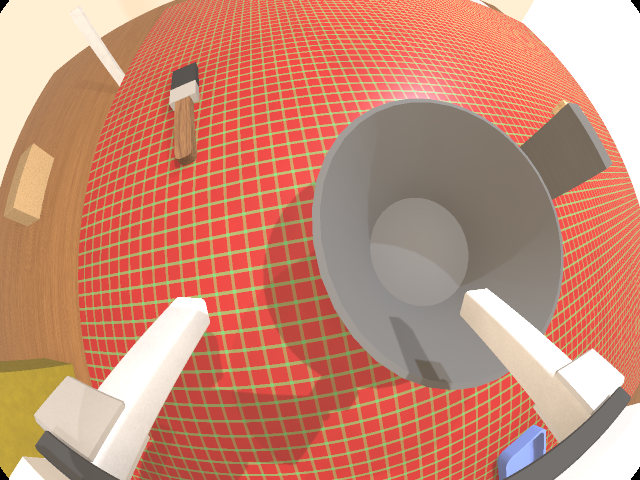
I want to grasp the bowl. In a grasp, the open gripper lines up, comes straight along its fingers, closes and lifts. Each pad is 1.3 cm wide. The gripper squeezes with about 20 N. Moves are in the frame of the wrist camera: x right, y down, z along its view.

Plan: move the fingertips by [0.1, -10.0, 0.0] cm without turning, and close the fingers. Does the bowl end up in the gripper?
No

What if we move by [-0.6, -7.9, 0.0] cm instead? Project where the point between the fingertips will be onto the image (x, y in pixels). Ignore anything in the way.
[325, 112]

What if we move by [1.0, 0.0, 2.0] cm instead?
[360, 300]
